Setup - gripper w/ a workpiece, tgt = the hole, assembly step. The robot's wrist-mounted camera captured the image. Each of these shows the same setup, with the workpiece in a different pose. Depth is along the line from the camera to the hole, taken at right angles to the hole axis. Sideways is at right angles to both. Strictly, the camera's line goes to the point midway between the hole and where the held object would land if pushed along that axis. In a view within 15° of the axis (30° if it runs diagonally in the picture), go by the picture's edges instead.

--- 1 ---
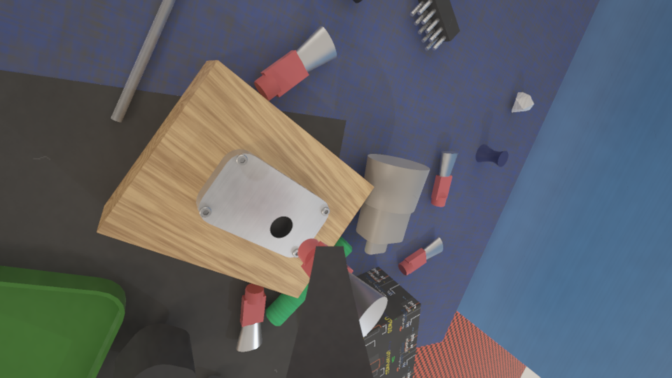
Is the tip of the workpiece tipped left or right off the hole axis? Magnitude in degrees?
0 degrees
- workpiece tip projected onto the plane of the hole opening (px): [290, 228]
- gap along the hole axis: 26.4 mm

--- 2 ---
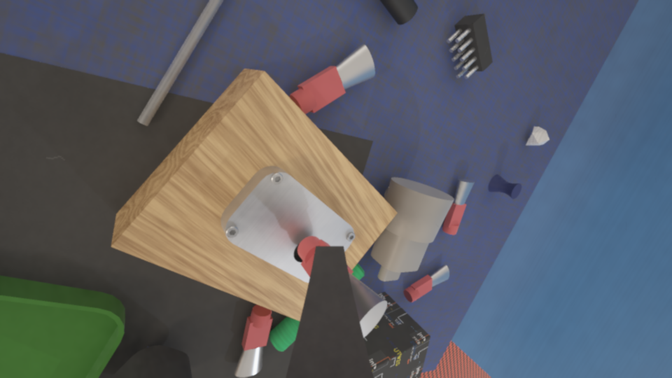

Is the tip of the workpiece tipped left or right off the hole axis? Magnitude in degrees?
right, 2 degrees
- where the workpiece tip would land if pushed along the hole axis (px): [305, 242]
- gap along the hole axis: 4.2 mm

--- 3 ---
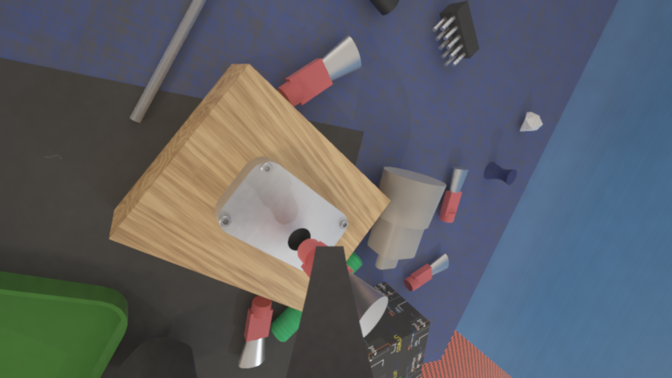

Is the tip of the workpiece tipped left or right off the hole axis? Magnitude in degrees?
0 degrees
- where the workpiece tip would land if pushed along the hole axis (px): [299, 239]
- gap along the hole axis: 12.0 mm

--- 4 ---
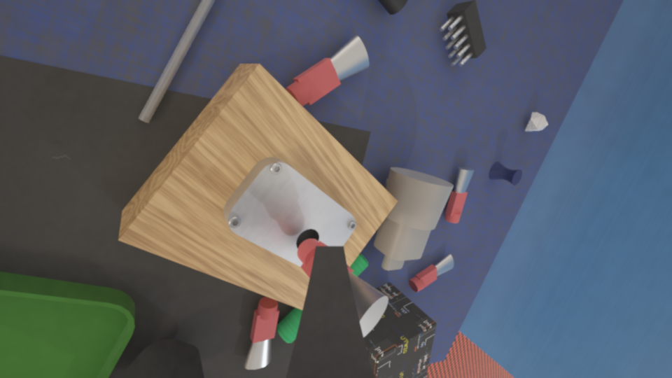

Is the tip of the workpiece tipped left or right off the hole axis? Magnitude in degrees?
0 degrees
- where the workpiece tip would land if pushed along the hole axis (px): [302, 242]
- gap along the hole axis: 8.2 mm

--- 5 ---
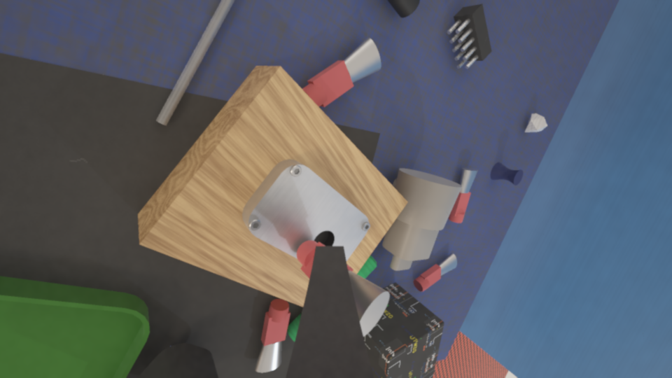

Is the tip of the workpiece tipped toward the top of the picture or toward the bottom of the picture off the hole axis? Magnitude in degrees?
down, 2 degrees
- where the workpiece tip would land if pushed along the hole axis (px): [305, 248]
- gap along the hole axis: 3.0 mm

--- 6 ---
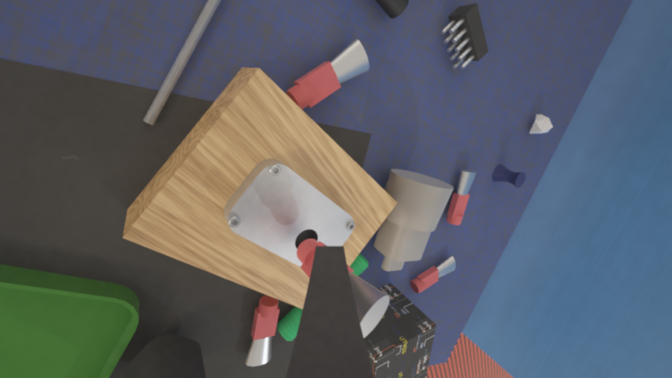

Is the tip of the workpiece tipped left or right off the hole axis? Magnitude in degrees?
left, 3 degrees
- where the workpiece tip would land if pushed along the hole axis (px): [299, 240]
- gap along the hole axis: 11.6 mm

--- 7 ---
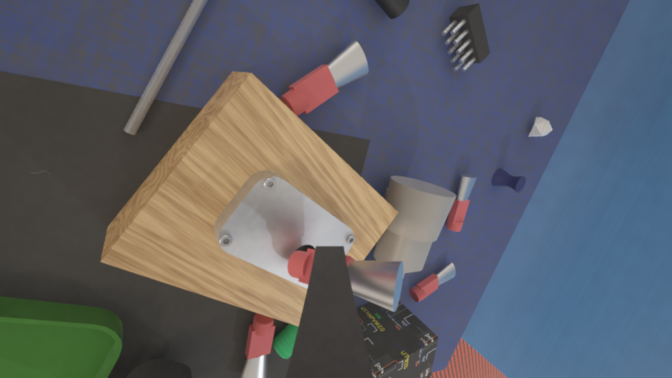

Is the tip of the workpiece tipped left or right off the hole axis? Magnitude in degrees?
left, 31 degrees
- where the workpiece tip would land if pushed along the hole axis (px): [292, 260]
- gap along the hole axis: 3.8 mm

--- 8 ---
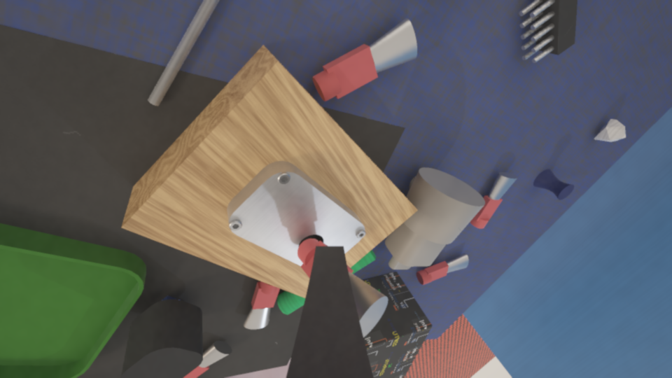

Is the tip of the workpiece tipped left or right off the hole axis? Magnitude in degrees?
left, 13 degrees
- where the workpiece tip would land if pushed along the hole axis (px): [306, 245]
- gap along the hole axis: 3.1 mm
